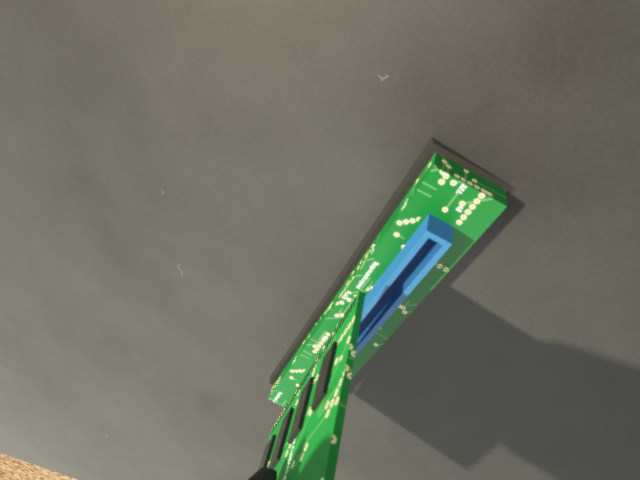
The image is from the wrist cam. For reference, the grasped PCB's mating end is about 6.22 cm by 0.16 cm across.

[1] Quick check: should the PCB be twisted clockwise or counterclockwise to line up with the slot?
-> clockwise
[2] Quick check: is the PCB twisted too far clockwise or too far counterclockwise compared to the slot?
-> counterclockwise
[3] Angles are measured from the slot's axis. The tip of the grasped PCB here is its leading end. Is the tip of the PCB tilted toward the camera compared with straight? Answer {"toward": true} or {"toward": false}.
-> {"toward": false}
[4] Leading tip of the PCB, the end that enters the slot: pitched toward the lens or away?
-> Away
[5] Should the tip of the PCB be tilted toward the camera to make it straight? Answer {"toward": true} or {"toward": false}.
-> {"toward": true}
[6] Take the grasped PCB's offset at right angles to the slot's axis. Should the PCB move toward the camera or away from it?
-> toward
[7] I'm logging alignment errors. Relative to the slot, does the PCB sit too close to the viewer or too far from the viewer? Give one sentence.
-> It sits too far from the viewer.
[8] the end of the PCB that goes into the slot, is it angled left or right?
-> left
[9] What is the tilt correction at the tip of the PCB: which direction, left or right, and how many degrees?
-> Right, 4°
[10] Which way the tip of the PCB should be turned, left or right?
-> It should be turned to the right.
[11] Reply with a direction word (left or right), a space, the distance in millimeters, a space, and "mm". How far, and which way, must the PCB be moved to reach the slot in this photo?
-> right 11 mm
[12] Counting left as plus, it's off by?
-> 11 mm
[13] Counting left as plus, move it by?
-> -11 mm
